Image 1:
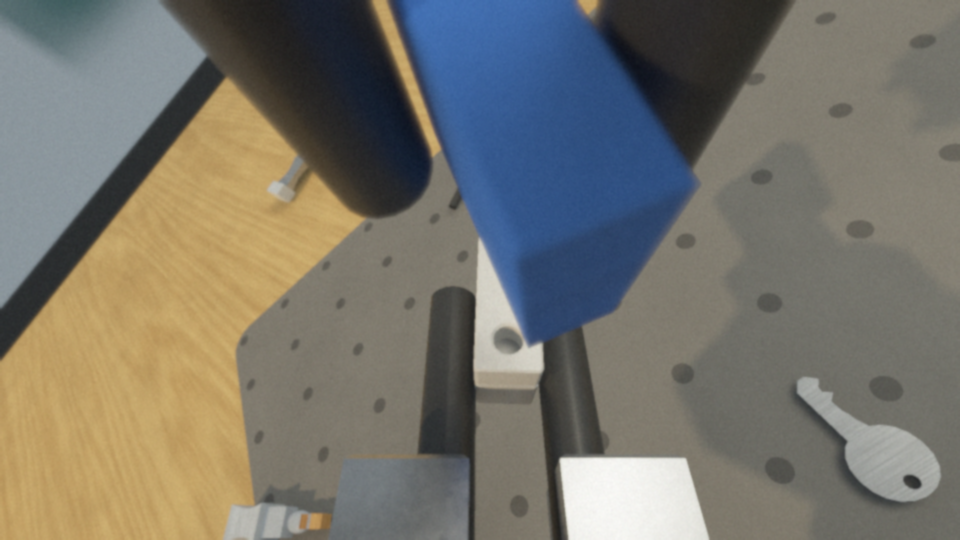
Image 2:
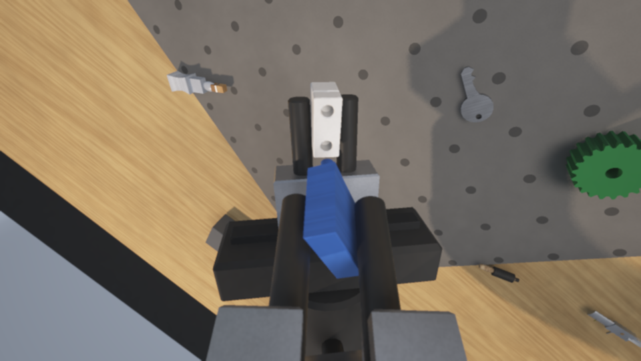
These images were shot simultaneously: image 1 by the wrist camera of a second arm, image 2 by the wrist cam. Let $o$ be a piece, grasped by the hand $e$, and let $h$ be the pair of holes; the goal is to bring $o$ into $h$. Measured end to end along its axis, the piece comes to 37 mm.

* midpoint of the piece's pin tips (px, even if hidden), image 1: (518, 238)
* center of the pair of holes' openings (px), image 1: (508, 297)
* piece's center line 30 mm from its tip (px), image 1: (501, 87)
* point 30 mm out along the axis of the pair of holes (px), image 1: (518, 200)
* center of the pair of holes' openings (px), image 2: (327, 129)
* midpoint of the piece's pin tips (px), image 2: (334, 176)
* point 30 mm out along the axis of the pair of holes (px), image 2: (335, 163)
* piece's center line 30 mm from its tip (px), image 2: (335, 241)
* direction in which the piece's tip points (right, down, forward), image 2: [0.02, -0.76, 0.66]
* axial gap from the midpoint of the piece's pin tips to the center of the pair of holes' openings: 30 mm
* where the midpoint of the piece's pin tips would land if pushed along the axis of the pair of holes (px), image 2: (326, 142)
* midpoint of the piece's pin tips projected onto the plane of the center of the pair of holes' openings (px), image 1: (508, 327)
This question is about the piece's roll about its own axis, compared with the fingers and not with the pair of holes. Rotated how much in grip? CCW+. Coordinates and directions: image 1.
+23°
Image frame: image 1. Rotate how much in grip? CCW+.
-23°
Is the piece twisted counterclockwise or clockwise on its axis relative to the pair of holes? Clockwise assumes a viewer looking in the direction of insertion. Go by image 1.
counterclockwise
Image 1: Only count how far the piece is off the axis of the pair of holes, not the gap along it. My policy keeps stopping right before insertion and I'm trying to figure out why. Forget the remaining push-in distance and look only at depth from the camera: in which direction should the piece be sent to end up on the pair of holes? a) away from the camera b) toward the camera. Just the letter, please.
a
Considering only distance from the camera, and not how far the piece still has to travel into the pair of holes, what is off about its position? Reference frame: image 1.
It is too close to the camera
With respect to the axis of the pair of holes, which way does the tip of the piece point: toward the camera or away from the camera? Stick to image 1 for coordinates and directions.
away
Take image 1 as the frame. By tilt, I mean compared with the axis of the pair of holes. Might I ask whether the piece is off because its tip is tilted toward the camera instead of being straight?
No
